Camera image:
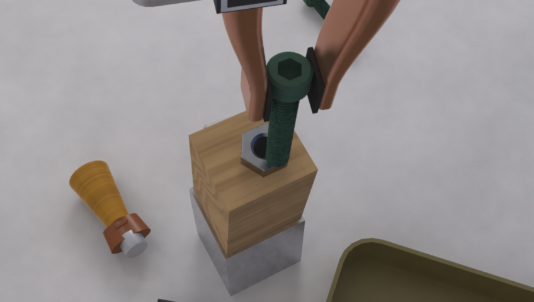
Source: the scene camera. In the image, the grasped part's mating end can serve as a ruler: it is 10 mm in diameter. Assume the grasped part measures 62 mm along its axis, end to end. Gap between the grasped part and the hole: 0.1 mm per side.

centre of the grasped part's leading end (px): [277, 157]
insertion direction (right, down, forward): [-0.07, 0.43, 0.90]
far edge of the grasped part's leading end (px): [278, 147]
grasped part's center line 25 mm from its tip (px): [281, 126]
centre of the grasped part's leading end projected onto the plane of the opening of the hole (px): [276, 162]
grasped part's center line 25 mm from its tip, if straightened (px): [282, 129]
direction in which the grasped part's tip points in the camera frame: [-0.05, 0.47, 0.88]

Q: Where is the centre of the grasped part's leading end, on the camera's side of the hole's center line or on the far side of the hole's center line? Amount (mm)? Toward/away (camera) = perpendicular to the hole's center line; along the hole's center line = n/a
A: 6.5 mm to the camera's side

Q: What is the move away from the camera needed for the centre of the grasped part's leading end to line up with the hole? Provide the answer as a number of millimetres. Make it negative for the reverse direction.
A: 6.5
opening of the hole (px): [265, 146]

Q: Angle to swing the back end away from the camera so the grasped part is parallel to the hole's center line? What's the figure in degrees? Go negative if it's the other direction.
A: -2.5

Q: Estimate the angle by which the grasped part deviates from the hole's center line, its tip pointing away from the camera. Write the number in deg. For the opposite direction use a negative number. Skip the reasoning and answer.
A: -2.5
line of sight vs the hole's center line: 26.1 degrees

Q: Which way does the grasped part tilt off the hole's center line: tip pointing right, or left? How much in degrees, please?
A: 1.4 degrees right
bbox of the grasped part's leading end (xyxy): [265, 146, 288, 167]
